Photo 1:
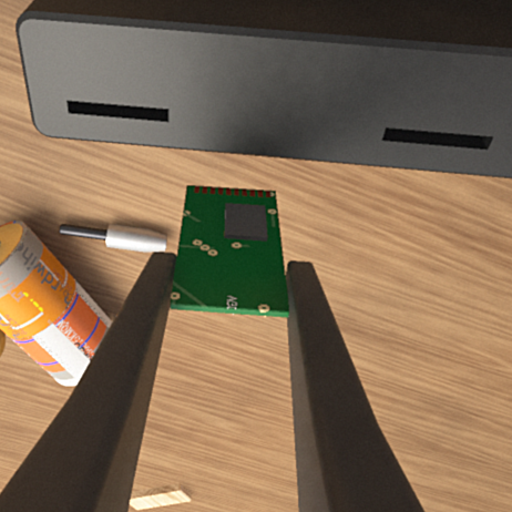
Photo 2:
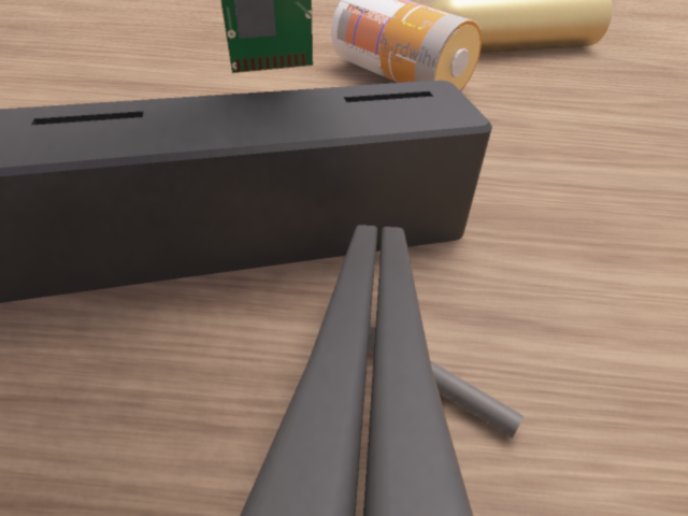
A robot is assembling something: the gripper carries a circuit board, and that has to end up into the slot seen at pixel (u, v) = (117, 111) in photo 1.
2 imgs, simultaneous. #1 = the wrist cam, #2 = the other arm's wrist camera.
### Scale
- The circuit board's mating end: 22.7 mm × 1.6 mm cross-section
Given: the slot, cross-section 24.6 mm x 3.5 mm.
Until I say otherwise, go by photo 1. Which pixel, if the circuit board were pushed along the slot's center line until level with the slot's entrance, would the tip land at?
(231, 185)
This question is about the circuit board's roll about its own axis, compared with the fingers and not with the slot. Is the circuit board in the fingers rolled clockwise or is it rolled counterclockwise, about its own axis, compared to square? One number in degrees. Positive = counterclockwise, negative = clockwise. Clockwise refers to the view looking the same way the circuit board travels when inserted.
-2
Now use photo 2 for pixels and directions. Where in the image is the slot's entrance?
(389, 96)
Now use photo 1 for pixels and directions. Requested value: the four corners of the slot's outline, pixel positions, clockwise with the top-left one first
(66, 100), (169, 108), (168, 122), (68, 113)
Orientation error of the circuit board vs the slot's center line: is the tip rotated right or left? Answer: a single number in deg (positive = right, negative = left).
-1
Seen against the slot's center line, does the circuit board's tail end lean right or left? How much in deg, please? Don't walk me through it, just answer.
1° right
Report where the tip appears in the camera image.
(230, 190)
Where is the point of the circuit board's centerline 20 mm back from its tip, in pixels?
(230, 232)
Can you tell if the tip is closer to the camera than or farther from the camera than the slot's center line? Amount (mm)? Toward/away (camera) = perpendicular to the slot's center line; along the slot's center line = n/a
12 mm farther
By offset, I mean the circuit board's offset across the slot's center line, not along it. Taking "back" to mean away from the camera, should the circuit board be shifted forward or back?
forward
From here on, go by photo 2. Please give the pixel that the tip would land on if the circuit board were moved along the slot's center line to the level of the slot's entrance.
(273, 76)
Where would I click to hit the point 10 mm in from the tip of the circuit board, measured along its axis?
(269, 32)
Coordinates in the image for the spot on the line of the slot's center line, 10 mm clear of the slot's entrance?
(393, 59)
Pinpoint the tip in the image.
(272, 68)
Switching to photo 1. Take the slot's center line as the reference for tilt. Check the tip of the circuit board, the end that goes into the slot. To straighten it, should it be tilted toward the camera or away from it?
Toward the camera
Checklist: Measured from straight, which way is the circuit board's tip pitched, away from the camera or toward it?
The tip is pitched 7° away from the camera.
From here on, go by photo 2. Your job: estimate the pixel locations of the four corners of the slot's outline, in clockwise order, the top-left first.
(343, 97), (429, 91), (434, 96), (346, 102)
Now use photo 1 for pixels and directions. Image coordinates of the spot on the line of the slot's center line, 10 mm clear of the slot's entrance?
(109, 132)
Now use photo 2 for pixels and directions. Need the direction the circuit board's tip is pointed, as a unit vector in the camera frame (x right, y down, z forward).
[-0.03, 0.65, 0.76]
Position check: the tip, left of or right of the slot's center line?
left
